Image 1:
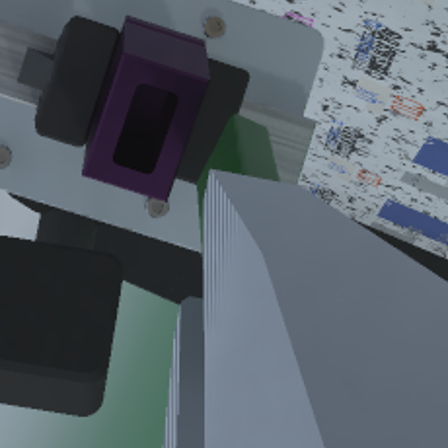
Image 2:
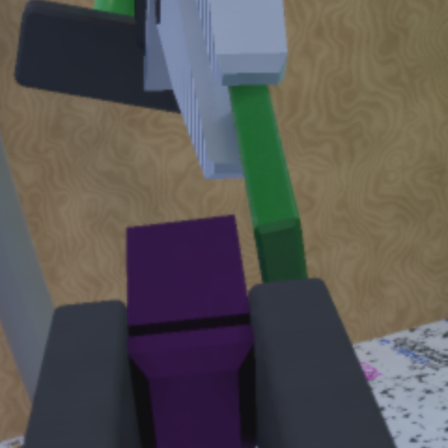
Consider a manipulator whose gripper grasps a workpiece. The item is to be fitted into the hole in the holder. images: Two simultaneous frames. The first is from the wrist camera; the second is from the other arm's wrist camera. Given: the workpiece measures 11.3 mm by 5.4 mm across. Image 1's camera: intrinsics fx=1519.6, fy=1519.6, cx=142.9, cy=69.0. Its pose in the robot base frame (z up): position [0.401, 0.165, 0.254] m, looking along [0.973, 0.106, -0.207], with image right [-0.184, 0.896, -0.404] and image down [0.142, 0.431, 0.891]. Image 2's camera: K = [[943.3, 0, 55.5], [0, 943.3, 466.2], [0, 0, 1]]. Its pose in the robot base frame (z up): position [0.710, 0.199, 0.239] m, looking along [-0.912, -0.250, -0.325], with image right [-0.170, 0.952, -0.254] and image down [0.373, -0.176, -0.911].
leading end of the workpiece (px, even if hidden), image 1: x=232, y=156
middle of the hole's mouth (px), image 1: x=145, y=129
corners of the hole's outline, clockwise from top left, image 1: x=138, y=81, x=180, y=95, x=152, y=175, x=110, y=162
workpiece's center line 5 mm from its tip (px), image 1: x=233, y=168
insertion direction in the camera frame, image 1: [0.01, -0.26, 0.97]
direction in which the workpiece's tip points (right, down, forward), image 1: [0.01, -0.26, 0.97]
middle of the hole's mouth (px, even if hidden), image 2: x=185, y=284
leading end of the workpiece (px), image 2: x=282, y=264
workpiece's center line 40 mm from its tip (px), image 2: x=250, y=106
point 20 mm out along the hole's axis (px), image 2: x=177, y=194
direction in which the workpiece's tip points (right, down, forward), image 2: [-0.04, 0.73, -0.68]
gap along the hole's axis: 3.1 mm
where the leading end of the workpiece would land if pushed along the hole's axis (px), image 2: x=286, y=280
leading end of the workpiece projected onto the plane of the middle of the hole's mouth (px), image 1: x=231, y=149

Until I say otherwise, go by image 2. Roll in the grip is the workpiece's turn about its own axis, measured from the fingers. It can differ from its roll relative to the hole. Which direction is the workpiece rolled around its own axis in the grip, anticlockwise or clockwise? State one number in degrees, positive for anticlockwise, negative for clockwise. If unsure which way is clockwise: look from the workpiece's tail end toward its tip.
-14.3

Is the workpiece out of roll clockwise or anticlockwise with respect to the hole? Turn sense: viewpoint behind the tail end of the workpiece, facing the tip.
clockwise

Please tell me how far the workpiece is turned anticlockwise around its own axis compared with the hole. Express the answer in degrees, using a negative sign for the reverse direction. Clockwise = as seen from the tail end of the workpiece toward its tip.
-7.2
